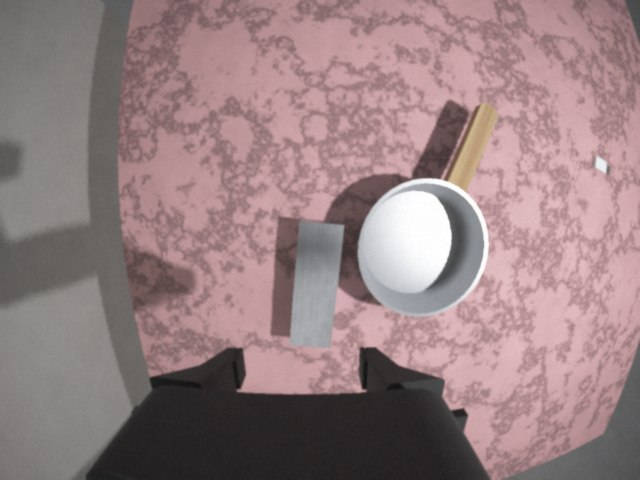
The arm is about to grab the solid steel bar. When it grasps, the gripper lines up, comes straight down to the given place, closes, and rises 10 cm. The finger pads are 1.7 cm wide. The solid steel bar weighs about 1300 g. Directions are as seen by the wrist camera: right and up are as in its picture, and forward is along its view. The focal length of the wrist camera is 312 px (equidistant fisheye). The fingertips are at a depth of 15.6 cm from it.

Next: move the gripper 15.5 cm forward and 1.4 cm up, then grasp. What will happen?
It's held firmly, and lifts cleanly.

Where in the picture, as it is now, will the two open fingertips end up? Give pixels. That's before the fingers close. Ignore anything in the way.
[279, 290] and [340, 289]

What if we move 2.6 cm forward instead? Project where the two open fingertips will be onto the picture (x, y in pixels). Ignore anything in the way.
[254, 345] and [353, 345]

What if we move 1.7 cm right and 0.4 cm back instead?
[275, 365] and [392, 362]

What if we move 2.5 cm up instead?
[242, 316] and [360, 315]

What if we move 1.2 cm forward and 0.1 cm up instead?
[249, 351] and [356, 351]

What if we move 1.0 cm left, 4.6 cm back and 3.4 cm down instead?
[208, 459] and [345, 465]

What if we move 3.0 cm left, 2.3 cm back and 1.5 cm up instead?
[173, 344] and [298, 349]

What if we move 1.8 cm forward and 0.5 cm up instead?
[251, 343] and [355, 342]

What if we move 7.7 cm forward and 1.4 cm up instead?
[267, 306] and [347, 305]
